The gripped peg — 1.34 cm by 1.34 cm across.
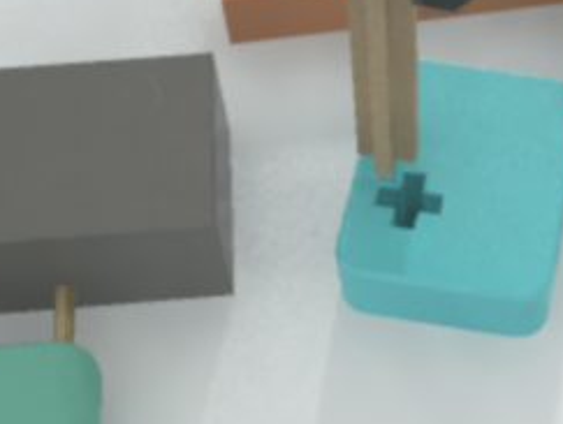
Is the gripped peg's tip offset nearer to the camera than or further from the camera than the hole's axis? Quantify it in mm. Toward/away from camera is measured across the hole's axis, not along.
Further, 10.9 mm

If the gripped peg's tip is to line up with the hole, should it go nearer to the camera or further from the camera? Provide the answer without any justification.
Nearer

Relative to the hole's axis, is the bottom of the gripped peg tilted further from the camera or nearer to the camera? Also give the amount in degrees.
Nearer, 1°

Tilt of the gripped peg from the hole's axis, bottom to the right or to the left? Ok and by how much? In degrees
Left, 1°

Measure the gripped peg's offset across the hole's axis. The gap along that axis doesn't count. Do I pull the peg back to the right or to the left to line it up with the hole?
right

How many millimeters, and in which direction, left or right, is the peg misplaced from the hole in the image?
4.0 mm, left
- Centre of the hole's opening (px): [408, 199]
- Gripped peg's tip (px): [388, 152]
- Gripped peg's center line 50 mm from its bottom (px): [382, 6]
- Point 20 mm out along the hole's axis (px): [405, 148]
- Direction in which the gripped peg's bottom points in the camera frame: [-0.03, 0.51, 0.86]
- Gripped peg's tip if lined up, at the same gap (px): [408, 191]
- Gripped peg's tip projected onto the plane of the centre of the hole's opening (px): [388, 160]
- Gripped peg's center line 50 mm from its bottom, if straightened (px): [377, 9]
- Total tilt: 2°
